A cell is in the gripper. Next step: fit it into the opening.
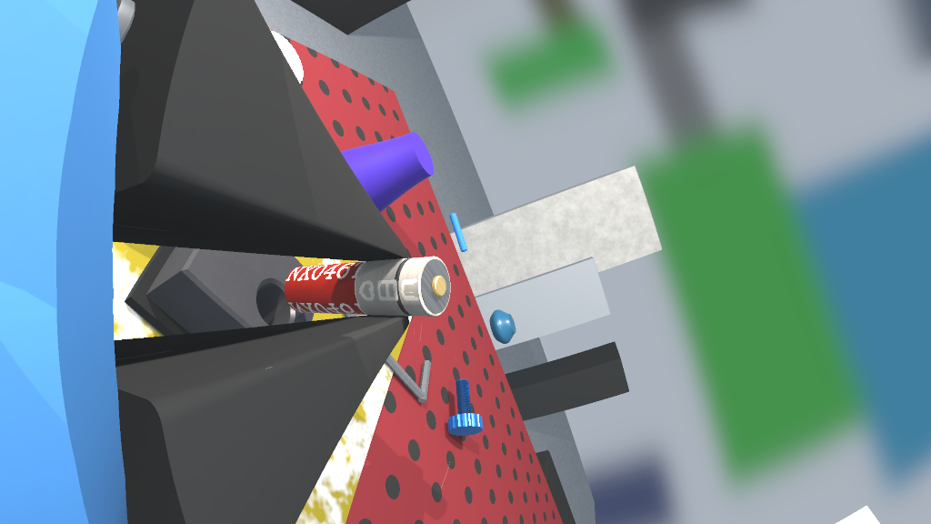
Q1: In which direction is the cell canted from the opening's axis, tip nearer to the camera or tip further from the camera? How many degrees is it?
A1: 14.1° further

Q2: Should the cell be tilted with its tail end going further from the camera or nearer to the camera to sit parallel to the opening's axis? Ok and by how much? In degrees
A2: 14.1° further

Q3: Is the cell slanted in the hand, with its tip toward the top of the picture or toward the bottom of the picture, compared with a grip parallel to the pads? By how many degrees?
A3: 0.0°

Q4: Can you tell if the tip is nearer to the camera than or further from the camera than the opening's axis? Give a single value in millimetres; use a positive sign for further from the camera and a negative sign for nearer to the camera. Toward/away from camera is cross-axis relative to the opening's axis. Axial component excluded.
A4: 4

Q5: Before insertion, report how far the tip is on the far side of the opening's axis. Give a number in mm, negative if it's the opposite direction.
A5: 4
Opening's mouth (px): (276, 304)
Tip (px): (301, 289)
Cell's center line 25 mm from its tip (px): (358, 288)
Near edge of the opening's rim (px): (261, 311)
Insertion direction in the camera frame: [-0.90, 0.32, 0.28]
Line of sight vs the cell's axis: 38.8°
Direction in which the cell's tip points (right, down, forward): [-0.88, 0.05, 0.47]
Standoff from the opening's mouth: 9 mm
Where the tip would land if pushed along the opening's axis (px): (282, 297)
